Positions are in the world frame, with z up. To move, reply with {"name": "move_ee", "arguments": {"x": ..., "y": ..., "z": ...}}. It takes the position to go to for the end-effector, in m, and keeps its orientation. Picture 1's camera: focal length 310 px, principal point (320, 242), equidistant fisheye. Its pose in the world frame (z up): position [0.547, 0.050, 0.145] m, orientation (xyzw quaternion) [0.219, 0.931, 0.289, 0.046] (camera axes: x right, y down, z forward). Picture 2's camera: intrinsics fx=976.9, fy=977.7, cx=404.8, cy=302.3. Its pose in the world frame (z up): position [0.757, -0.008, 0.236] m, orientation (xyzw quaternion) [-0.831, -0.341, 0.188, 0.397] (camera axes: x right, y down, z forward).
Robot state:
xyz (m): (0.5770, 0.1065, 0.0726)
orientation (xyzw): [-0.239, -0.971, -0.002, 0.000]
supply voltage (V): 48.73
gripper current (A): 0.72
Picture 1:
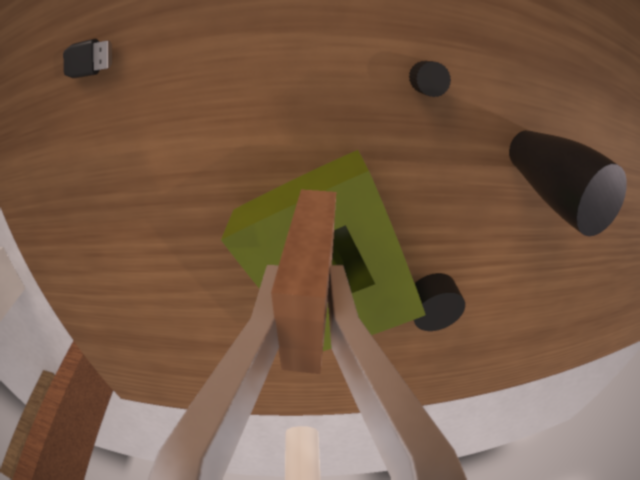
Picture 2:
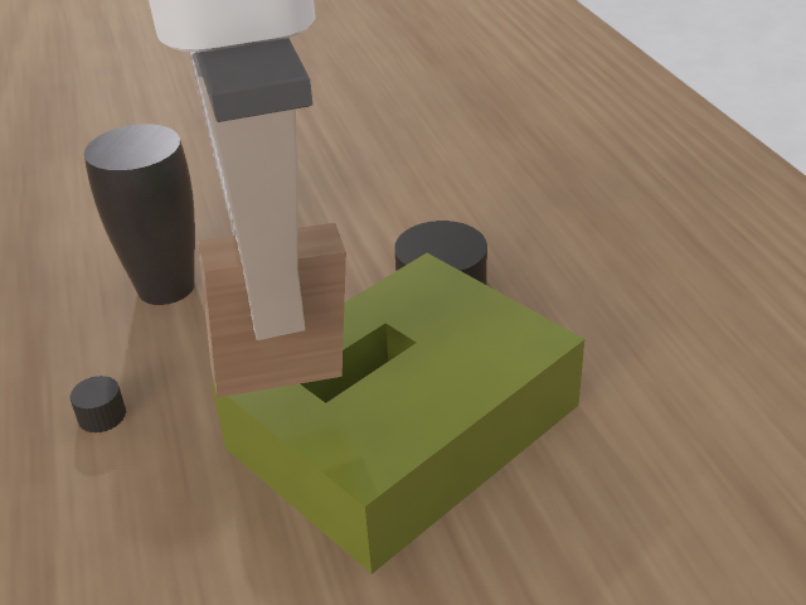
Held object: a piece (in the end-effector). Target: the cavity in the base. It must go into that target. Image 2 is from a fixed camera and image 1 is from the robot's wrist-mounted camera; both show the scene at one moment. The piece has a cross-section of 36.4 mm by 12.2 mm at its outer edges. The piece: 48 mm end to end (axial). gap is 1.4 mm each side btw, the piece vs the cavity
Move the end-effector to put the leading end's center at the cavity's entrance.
{"name": "move_ee", "arguments": {"x": 0.5758, "y": 0.1377, "z": 0.0559}}
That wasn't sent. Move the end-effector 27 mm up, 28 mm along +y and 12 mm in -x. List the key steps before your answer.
Now at (0.5770, 0.1065, 0.0726)
Move by (-0.0120, 0.0280, 0.0270)
x: 0.5770 - 0.0120 = 0.5650
y: 0.1065 + 0.0280 = 0.1345
z: 0.0726 + 0.0270 = 0.0996
=> {"name": "move_ee", "arguments": {"x": 0.5650, "y": 0.1345, "z": 0.0996}}
